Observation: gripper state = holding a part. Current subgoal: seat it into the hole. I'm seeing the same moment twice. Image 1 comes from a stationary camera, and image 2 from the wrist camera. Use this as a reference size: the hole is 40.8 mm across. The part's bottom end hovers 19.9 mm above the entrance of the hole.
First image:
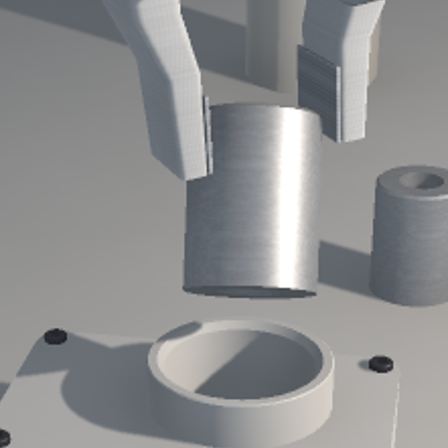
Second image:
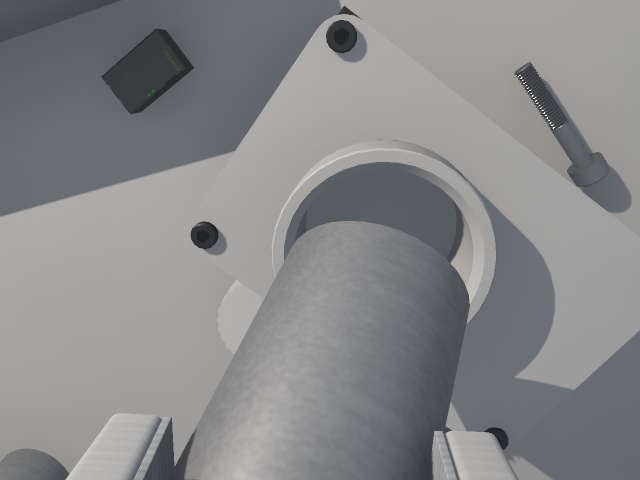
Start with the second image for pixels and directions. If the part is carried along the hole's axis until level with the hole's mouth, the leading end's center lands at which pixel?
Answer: [373, 254]
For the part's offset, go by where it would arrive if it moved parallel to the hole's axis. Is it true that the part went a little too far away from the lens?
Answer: No
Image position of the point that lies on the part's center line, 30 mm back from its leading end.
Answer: [320, 436]
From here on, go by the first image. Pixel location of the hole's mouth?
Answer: [239, 357]
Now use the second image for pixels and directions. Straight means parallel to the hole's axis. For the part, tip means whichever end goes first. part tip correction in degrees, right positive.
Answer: -17
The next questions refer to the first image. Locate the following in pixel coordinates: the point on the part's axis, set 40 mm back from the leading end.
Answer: [255, 141]
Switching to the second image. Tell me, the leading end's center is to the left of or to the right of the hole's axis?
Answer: left
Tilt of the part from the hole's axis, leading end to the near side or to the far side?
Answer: near side
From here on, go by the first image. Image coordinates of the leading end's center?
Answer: [249, 292]
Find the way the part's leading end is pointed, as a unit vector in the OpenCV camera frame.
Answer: [-0.04, 1.00, -0.04]
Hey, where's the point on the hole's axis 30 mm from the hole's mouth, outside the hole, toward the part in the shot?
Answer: [241, 256]
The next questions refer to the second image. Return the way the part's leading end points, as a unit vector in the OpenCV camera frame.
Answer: [0.34, -0.68, 0.64]
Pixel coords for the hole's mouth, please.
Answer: [382, 260]
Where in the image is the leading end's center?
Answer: [374, 290]
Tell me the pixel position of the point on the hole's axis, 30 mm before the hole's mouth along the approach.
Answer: [385, 321]
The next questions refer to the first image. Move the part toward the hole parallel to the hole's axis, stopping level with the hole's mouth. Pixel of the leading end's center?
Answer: [248, 358]
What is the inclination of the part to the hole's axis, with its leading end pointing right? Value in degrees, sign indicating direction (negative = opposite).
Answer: -1
